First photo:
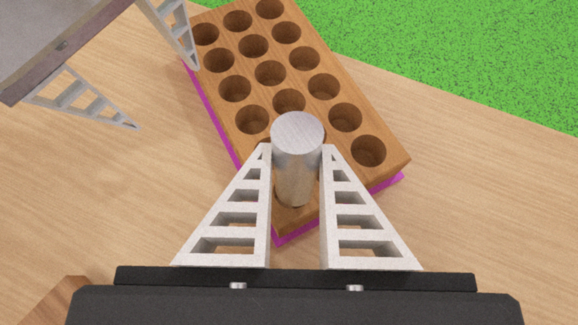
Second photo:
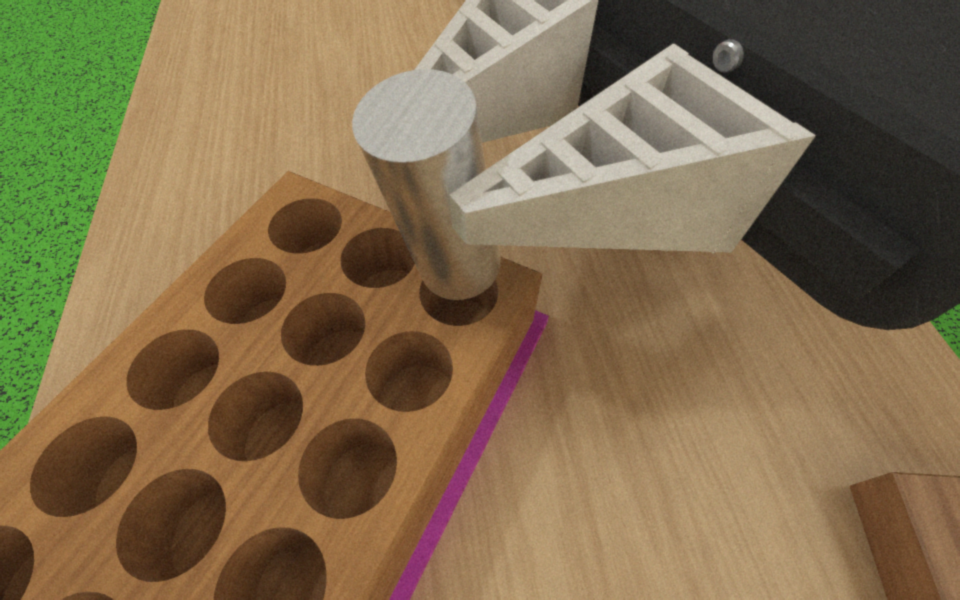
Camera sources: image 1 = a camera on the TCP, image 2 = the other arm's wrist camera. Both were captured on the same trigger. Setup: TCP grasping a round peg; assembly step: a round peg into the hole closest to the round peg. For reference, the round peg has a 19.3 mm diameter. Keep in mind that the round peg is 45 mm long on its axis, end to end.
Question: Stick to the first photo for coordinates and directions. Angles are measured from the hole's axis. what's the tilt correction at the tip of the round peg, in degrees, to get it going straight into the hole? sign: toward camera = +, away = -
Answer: -9°
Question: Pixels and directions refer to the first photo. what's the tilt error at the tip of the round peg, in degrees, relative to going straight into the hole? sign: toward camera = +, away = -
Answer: +9°
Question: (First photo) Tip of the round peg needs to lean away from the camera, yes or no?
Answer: Yes
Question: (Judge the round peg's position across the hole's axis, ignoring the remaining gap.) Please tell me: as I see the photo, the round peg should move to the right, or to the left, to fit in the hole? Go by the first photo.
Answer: To the left
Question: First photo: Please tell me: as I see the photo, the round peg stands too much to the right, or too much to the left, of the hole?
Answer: Too much to the right
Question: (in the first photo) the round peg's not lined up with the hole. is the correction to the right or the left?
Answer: to the left
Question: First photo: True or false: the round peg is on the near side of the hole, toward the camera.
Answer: True
